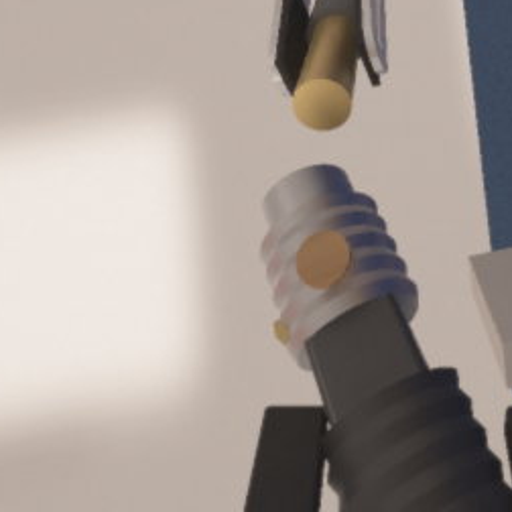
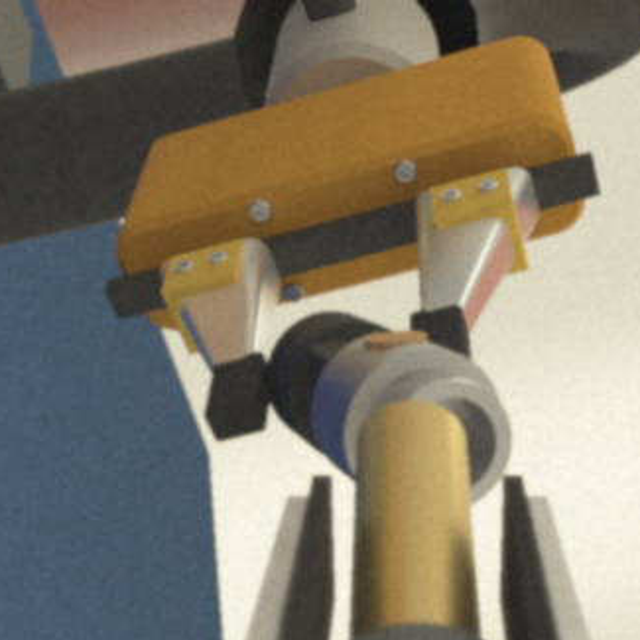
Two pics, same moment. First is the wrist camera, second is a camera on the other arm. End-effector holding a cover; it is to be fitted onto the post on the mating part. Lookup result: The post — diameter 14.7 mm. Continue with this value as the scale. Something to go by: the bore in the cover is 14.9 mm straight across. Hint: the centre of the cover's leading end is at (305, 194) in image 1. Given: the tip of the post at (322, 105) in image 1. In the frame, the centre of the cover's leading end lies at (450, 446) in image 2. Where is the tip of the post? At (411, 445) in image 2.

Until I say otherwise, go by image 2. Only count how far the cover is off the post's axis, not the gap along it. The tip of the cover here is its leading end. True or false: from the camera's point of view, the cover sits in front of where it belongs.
False

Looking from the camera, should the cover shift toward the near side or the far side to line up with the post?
Near side

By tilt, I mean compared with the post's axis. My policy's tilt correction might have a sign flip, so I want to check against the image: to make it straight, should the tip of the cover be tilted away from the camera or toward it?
The tip should be tilted away from the camera.

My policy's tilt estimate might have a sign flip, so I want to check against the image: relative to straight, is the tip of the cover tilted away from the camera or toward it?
The tip is tilted toward the camera.
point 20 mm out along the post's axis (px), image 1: (311, 153)
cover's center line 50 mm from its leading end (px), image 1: (398, 431)
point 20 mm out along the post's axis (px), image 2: (409, 361)
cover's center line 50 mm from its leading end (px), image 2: (353, 390)
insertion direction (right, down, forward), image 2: [0.02, 0.62, -0.78]
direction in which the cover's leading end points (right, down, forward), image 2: [0.34, 0.23, -0.91]
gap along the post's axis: 16.0 mm
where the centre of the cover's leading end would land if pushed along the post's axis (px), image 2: (455, 516)
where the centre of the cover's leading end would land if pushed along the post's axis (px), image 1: (314, 152)
